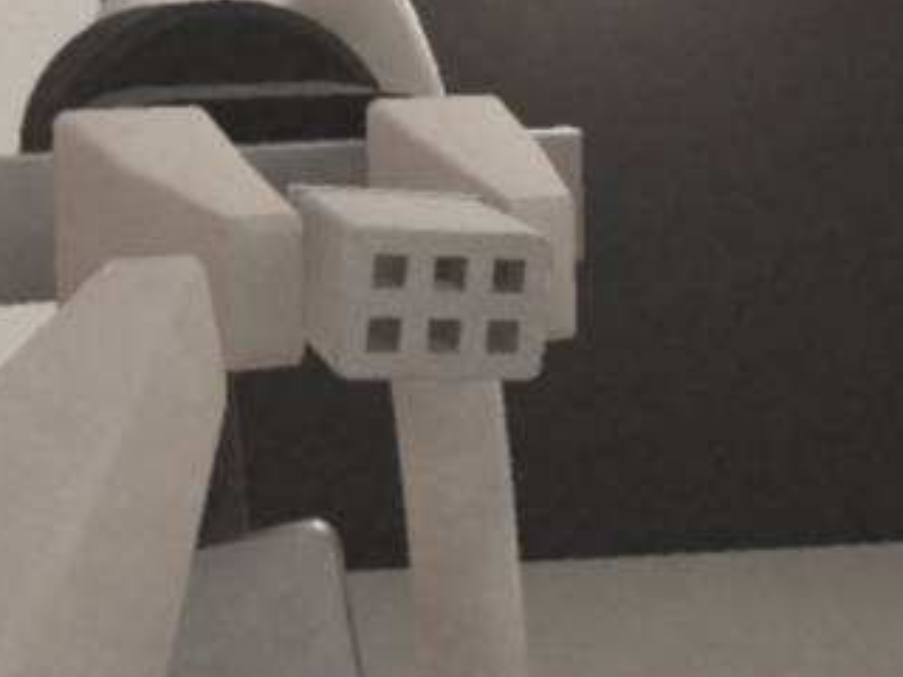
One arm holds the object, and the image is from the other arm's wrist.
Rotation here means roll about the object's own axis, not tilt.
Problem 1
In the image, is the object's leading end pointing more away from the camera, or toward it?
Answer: Toward
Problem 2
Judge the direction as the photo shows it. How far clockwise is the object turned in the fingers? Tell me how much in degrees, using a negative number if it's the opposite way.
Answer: 6
